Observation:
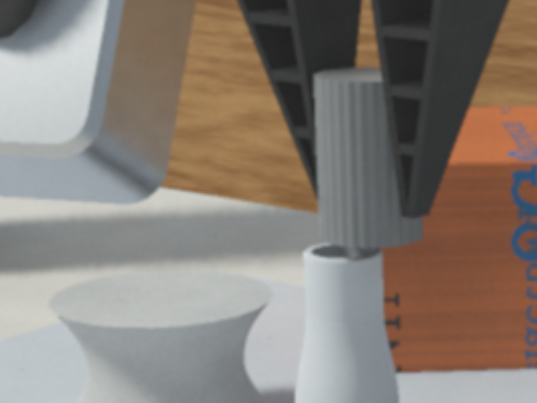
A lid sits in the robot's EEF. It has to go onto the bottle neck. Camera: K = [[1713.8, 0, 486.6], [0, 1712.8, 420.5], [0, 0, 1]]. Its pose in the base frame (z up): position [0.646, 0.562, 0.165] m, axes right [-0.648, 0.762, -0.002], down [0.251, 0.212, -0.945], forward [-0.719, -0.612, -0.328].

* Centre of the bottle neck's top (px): x=343, y=251
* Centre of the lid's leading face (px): x=371, y=236
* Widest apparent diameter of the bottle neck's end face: 78 px
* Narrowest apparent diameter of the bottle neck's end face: 18 px
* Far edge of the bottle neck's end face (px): x=343, y=242
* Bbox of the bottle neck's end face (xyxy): [303, 242, 382, 260]
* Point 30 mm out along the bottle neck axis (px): x=338, y=97
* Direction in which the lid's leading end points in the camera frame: [0.00, 0.94, 0.33]
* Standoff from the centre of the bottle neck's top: 3 mm
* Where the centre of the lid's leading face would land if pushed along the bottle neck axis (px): x=372, y=251
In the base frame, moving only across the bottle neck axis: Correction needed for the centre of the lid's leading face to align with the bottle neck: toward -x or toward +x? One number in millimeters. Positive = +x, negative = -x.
3
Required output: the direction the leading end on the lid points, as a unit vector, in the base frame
[0.00, 0.00, -1.00]
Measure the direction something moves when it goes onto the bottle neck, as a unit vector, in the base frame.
[0.00, 0.00, -1.00]
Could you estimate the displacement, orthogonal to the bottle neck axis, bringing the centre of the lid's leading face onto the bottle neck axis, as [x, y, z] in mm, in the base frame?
[3.4, -4.6, 0.0]
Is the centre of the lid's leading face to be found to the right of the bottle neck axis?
Yes
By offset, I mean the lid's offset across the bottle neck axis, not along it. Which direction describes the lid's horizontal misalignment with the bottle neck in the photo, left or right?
Right
